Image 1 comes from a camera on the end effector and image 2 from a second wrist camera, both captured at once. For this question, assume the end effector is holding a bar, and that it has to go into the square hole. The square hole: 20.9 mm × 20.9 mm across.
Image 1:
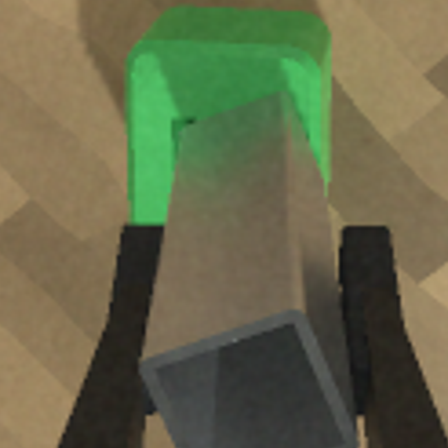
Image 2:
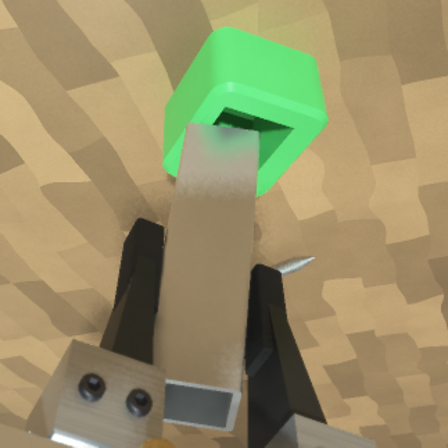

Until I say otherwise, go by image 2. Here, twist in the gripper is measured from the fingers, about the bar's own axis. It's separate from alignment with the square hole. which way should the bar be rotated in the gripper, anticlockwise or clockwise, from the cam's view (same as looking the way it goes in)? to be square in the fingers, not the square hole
clockwise

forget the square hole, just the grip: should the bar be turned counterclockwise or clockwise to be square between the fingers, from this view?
clockwise

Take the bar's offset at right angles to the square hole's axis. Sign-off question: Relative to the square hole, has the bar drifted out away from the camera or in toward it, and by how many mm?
Out away from the camera, 2 mm

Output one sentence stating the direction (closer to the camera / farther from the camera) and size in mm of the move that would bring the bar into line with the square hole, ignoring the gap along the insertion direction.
Move it 2 mm closer to the camera.

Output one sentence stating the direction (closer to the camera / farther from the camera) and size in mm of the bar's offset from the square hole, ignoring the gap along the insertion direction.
The bar is 2 mm farther from the camera.

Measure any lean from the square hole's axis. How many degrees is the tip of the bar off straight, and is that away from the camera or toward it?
4°, away from the camera

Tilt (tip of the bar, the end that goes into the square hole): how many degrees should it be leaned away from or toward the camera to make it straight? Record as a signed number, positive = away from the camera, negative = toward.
-4°

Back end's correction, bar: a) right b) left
a

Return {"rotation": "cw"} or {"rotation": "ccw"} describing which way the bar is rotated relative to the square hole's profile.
{"rotation": "ccw"}

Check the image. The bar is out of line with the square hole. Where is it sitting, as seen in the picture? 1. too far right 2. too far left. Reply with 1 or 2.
2
